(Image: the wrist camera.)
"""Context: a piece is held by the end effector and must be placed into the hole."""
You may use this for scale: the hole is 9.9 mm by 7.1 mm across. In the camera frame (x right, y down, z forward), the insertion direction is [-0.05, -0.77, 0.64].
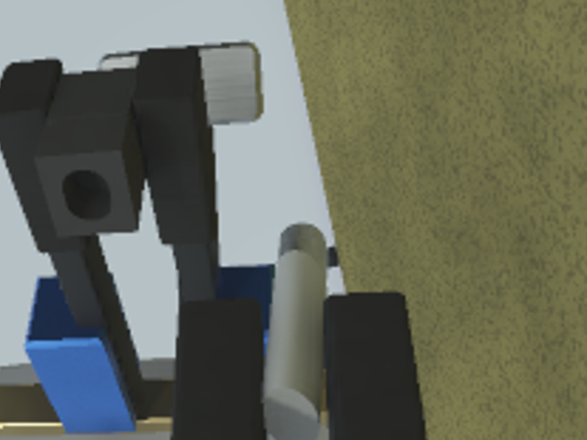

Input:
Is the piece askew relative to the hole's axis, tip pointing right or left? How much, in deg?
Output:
5.6° right

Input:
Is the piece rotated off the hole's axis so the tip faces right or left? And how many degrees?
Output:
5.6° right

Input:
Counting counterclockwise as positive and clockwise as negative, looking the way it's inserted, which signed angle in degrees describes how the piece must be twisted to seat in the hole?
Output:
-7.7°

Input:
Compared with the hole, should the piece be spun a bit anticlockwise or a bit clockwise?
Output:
clockwise

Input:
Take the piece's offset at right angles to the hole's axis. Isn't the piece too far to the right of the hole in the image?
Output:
Yes

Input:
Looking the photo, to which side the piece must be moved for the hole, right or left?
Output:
Left
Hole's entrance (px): (87, 195)
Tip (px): (304, 246)
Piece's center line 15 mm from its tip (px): (297, 329)
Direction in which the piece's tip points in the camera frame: [0.05, -0.77, 0.64]
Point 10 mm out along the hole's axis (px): (77, 242)
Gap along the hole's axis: 11.2 mm
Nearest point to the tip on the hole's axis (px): (75, 248)
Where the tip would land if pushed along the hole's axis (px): (301, 193)
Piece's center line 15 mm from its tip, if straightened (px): (309, 329)
